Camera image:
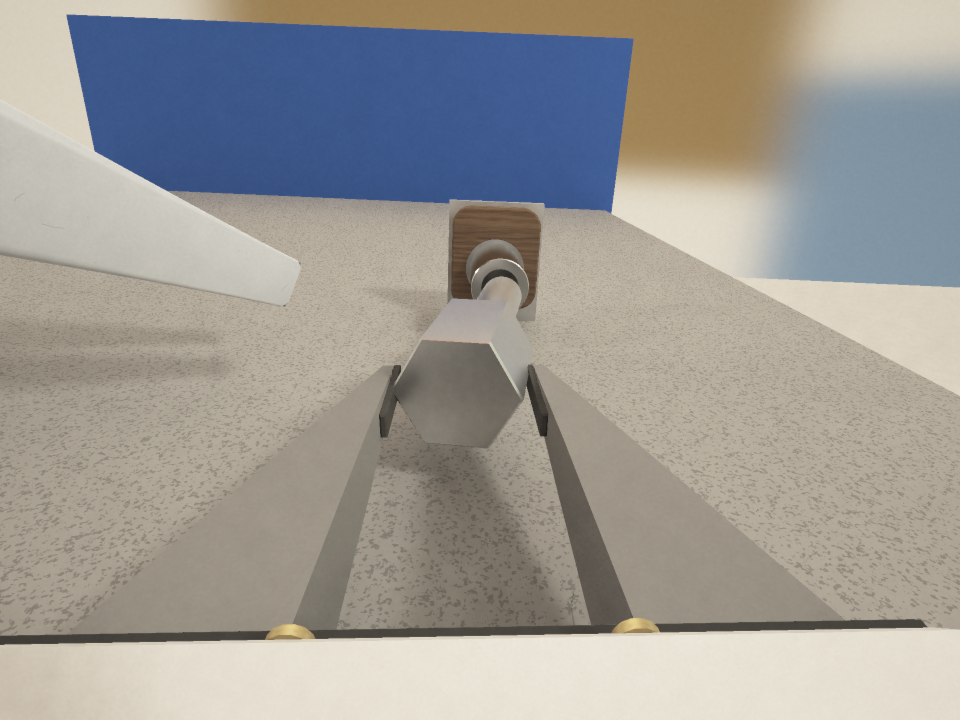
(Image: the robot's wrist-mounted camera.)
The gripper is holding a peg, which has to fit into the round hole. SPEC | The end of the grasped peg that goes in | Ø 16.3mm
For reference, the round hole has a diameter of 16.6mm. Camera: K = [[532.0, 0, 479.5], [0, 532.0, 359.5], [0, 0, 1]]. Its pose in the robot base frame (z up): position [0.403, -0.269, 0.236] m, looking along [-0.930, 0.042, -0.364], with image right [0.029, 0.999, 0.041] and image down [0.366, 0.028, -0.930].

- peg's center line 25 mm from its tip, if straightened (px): (506, 312)
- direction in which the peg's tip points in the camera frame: [0.15, -0.36, 0.92]
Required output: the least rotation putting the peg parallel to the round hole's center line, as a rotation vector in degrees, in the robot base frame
[0, 0, 10]
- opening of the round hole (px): (499, 287)
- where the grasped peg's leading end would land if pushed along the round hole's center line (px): (500, 287)
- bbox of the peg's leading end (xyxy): [485, 278, 519, 312]
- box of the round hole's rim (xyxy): [481, 269, 518, 306]
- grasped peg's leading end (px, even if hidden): (502, 295)
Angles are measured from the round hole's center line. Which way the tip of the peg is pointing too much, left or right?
It points too much to the right.
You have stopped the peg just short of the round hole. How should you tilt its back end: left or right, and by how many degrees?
Right, 10°
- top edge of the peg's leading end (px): (502, 278)
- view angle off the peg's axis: 16°
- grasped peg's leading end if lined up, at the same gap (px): (502, 295)
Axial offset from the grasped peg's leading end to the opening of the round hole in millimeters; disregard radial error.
Hard to tell from nearly end-on: probably 6 to 30 mm. A look from the side would settle it.
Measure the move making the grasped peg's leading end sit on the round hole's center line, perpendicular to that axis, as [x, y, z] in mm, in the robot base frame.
[0.0, -0.1, 0.0]
